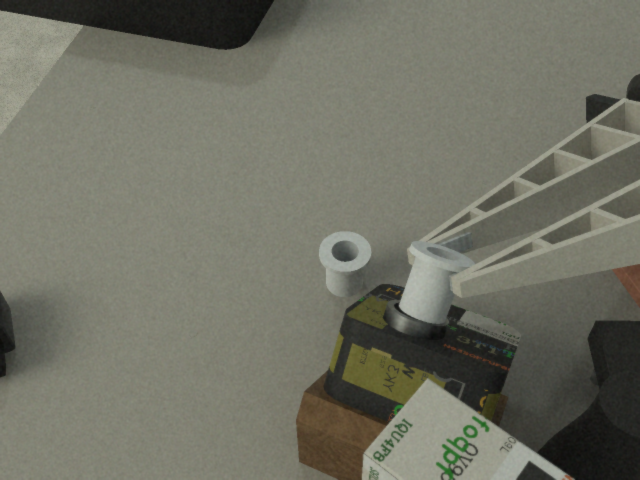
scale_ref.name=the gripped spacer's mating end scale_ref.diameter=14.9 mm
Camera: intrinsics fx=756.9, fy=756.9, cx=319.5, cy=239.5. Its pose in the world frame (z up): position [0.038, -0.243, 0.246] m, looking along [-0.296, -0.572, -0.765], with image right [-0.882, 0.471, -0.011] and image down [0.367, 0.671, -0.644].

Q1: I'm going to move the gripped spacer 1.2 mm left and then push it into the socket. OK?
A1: Yes. It's already straight, so go ahead.

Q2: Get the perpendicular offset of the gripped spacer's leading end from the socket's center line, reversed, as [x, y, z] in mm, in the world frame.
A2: [0.5, -1.1, -0.2]

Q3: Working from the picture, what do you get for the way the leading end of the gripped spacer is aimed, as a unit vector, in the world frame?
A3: [0.52, 0.34, -0.79]

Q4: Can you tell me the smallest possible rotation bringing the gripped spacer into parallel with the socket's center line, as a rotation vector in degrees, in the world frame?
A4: [2, 0, 1]

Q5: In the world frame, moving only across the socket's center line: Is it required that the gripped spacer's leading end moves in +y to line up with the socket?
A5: no
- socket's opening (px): [418, 312]
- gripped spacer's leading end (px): [422, 312]
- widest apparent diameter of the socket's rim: 50 px
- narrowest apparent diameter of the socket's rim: 14 px
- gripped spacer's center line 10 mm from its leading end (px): [432, 283]
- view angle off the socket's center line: 73.6°

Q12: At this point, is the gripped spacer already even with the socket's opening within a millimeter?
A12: yes
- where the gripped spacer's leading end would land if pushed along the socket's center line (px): [421, 314]
